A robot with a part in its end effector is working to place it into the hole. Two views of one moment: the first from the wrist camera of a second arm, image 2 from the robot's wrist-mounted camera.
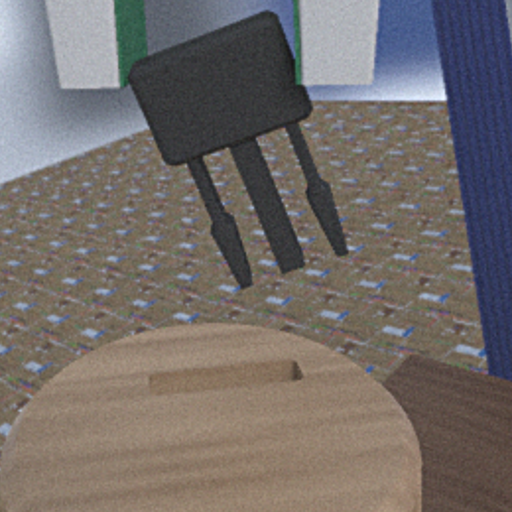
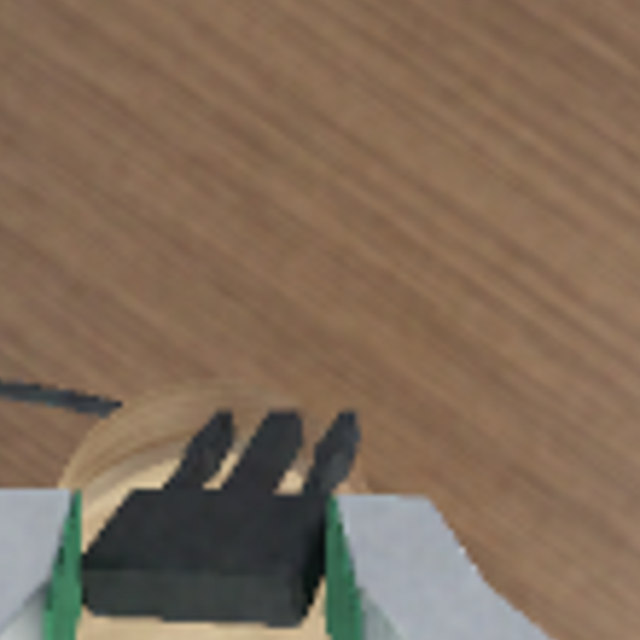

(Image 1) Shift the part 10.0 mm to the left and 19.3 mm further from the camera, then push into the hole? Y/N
No. That move goes the wrong way. Tilt the part's back end 19.9° to the right and 7.5° further from the camera, pivoting on its tip. Turn it 11.9° anticlockwise, as seen from its back end. Move the part 10.0 mm to the left and 19.3 mm nearer to the camera. Then slide it straight in.
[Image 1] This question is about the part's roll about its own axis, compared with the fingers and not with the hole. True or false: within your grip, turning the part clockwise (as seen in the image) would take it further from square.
False
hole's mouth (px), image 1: (225, 376)
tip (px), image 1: (293, 264)
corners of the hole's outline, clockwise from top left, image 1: (147, 374), (295, 359), (305, 379), (150, 396)
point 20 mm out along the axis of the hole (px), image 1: (221, 230)
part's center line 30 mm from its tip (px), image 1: (222, 93)
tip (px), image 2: (287, 425)
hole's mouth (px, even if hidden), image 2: (222, 559)
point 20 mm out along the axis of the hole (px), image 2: (227, 625)
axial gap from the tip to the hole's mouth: 7.1 mm
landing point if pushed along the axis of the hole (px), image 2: (283, 408)
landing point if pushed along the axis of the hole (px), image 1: (294, 308)
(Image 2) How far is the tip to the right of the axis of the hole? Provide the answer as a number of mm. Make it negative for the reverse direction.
10.6
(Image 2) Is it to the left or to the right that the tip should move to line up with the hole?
left
